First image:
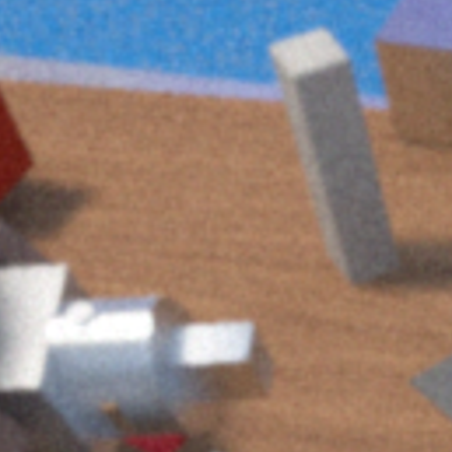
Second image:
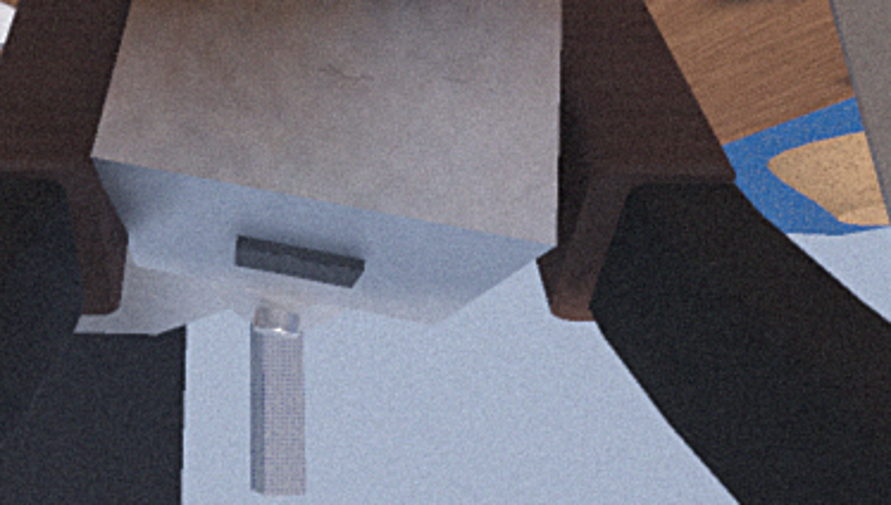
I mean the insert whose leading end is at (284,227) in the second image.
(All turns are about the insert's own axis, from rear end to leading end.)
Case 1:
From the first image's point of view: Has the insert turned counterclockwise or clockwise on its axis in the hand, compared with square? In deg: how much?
10° counterclockwise

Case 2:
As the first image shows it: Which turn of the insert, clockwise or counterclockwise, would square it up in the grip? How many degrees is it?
10° clockwise

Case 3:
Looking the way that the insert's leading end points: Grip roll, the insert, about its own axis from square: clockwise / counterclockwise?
clockwise

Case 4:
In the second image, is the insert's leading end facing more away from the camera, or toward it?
away
